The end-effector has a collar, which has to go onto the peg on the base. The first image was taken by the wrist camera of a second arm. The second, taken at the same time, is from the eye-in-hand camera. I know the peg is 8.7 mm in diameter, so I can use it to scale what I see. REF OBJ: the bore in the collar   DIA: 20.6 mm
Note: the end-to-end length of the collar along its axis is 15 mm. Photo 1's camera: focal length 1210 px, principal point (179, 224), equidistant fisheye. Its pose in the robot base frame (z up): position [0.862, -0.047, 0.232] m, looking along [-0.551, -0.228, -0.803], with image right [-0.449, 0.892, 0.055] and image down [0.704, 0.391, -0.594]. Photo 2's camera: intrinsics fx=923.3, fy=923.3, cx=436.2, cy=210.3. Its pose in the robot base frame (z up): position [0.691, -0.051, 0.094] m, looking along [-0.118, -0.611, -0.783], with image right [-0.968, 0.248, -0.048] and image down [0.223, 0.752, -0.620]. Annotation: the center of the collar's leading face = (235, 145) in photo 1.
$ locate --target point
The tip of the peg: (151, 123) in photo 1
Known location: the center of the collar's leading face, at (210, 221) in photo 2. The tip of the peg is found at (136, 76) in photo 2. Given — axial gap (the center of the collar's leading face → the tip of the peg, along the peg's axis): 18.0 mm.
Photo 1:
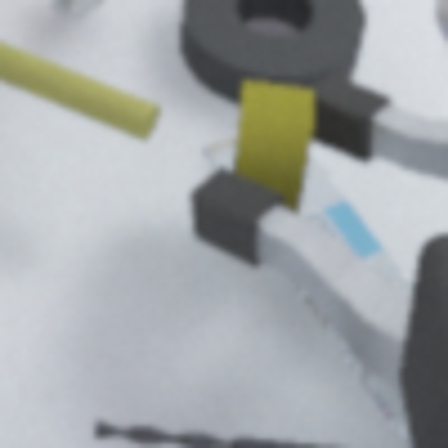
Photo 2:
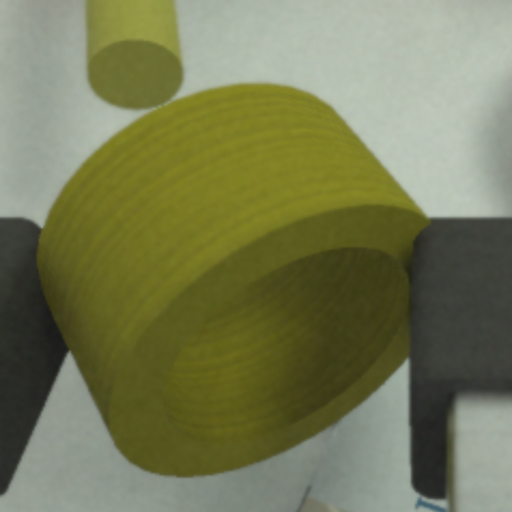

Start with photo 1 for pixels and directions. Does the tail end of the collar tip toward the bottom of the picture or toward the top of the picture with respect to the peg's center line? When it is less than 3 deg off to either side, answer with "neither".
Up
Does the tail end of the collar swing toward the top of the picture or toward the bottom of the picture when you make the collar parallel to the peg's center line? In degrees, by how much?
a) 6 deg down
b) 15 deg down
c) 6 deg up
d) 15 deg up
b
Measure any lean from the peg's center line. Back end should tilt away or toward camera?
toward
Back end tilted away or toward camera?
away
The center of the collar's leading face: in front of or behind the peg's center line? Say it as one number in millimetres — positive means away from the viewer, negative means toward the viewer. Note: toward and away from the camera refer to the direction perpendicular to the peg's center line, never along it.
4.4
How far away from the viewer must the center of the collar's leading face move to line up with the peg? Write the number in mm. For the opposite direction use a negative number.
-4.4
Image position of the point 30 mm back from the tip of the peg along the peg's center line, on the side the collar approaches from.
(278, 176)
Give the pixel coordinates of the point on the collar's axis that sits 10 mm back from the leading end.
(281, 152)
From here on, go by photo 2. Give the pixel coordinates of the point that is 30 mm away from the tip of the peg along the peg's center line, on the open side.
(156, 344)
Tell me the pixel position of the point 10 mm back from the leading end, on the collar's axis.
(264, 303)
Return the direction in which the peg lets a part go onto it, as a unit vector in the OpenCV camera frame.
[-0.25, -0.75, 0.61]
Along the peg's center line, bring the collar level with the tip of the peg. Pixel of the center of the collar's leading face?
(191, 80)
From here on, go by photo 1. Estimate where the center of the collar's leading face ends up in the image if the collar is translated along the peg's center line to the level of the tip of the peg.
(161, 115)
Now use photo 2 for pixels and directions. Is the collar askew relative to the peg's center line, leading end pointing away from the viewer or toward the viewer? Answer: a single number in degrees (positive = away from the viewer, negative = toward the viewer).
4
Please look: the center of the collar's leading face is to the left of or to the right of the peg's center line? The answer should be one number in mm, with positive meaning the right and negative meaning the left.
5.0
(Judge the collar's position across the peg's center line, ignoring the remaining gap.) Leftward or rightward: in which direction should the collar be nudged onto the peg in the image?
Leftward
